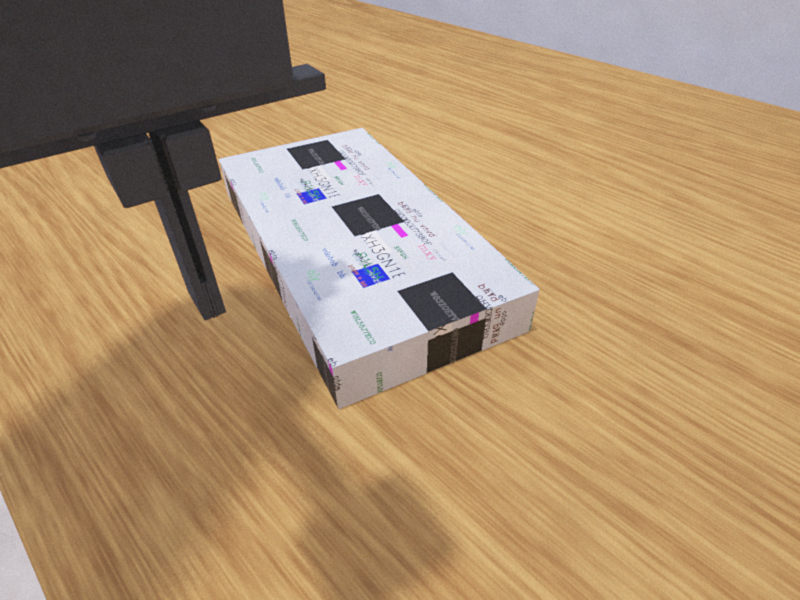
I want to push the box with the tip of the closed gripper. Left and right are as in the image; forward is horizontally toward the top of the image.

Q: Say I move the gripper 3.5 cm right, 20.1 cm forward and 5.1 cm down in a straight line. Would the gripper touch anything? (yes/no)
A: yes
